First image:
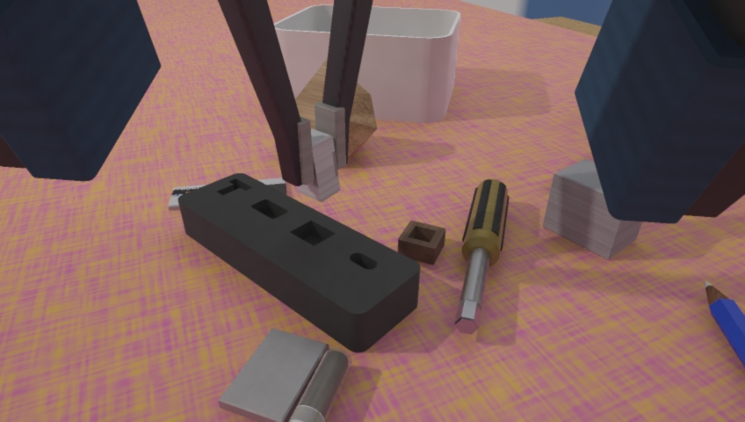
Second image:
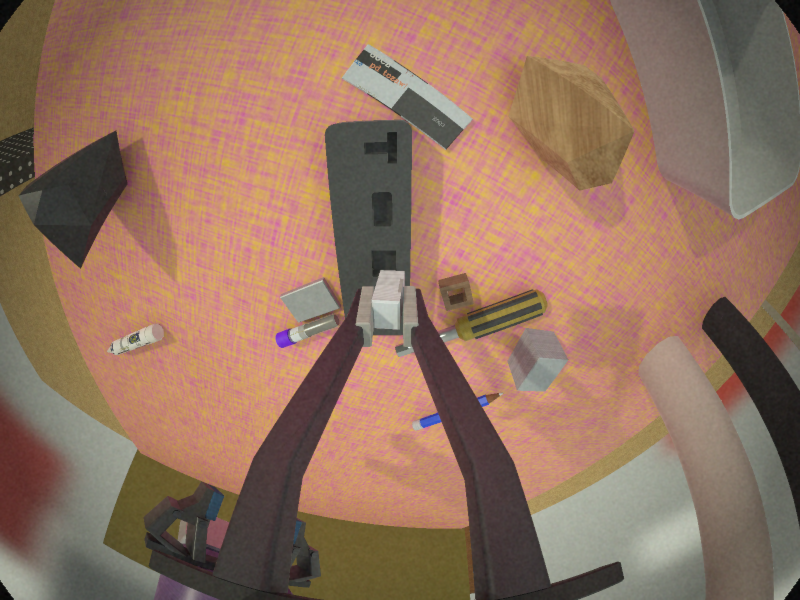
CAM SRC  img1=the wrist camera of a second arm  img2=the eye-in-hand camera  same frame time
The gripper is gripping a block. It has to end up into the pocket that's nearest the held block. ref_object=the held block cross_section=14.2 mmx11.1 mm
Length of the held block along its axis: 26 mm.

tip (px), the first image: (319, 192)
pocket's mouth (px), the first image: (312, 232)
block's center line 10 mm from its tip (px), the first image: (315, 171)
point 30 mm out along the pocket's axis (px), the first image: (308, 170)
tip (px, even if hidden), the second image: (392, 283)
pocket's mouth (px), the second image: (384, 263)
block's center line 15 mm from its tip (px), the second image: (389, 300)
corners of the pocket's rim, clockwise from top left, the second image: (371, 250), (396, 250), (396, 276), (372, 276)
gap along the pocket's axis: 18.1 mm
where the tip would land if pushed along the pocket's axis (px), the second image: (393, 264)
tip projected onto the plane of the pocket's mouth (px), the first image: (321, 228)

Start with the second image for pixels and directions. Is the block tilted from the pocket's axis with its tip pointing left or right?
right

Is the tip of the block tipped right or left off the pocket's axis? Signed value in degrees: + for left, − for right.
-5

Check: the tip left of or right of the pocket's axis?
right

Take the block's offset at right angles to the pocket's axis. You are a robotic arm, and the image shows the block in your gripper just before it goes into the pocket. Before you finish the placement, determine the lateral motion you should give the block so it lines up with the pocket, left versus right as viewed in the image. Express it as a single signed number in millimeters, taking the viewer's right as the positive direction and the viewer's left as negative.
-5.0 mm
